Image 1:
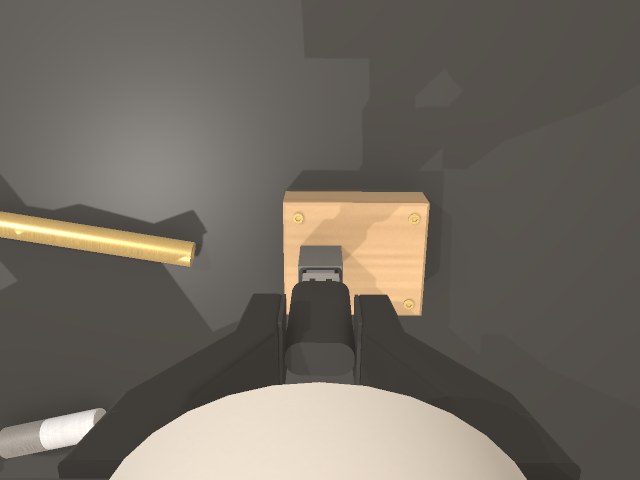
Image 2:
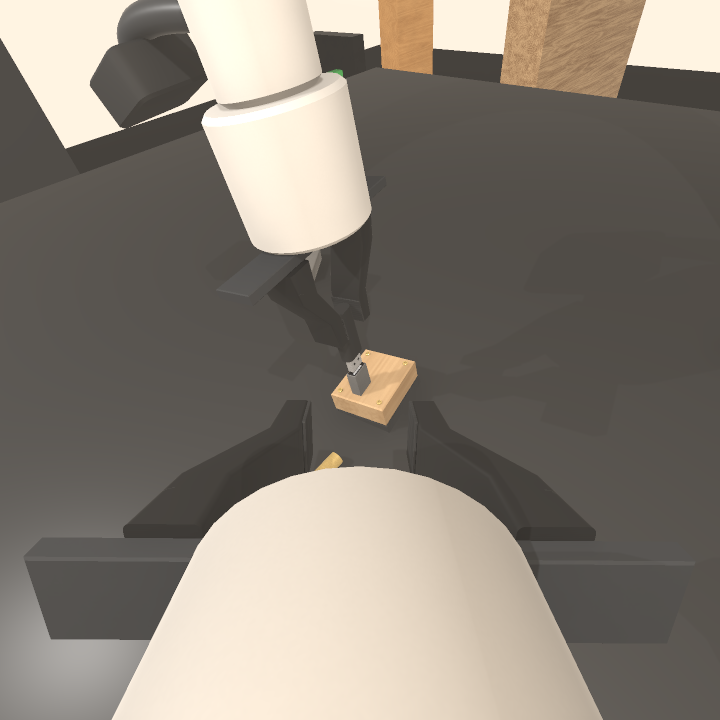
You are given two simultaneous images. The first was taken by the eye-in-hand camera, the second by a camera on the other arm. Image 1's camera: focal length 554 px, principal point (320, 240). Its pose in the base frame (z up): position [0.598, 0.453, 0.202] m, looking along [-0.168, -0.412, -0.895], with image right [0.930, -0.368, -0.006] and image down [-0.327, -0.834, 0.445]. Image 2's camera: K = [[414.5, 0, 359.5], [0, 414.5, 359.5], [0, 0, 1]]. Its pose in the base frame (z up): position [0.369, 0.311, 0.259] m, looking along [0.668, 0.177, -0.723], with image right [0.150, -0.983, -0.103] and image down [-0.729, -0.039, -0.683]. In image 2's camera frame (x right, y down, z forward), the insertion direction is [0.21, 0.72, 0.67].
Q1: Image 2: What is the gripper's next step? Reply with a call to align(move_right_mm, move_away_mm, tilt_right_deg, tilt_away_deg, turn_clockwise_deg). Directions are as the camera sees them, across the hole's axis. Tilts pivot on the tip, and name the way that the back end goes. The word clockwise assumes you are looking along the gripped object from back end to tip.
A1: align(-0.1, -0.1, 0, 0, 0)
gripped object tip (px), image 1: (320, 279)
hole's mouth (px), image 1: (320, 276)
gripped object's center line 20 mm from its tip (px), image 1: (320, 306)
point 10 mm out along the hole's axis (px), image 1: (320, 289)
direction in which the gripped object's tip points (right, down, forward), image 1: [0.01, -0.33, 0.94]
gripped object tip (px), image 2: (355, 366)
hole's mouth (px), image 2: (356, 368)
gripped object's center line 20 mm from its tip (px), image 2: (349, 345)
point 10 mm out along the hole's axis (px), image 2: (353, 358)
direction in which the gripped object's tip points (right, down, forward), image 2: [0.21, 0.71, 0.67]
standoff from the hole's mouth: 0.002 m
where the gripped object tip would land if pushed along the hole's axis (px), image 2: (356, 368)
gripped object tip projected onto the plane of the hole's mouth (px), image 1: (320, 276)
